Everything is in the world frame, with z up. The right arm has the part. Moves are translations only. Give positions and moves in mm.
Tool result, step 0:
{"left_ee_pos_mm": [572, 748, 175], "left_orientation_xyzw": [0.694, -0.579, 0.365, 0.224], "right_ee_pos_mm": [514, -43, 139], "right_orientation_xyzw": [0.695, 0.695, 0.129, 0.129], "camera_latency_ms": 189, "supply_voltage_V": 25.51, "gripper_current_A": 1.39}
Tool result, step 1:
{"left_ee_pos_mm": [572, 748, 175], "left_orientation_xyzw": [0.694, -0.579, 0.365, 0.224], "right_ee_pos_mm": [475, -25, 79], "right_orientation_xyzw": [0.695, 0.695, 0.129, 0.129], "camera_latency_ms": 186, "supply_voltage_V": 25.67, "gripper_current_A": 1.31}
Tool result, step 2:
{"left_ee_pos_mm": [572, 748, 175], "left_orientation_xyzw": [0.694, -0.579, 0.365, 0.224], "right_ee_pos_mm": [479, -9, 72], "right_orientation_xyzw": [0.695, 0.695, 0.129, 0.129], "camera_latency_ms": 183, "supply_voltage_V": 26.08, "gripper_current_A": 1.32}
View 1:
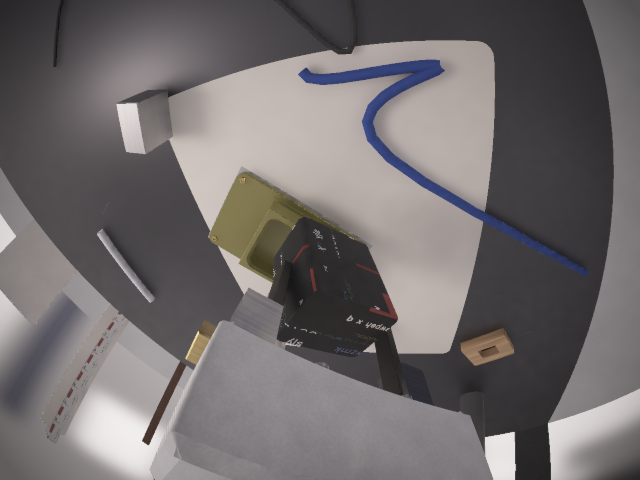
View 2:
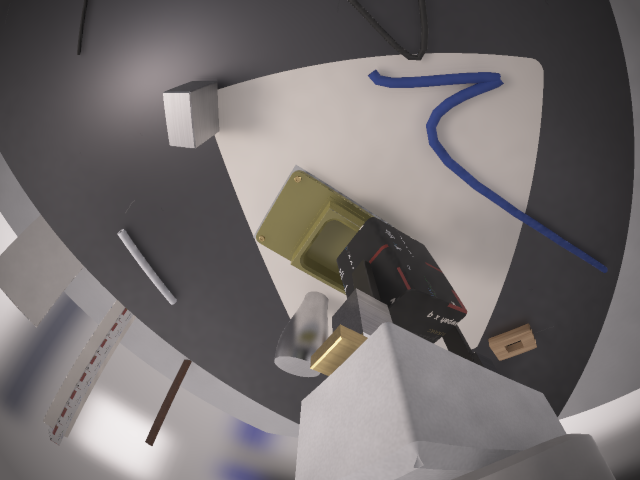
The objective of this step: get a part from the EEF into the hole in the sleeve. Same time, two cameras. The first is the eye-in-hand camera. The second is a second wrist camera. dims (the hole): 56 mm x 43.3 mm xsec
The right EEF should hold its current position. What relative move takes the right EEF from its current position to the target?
[0, 0, 0]
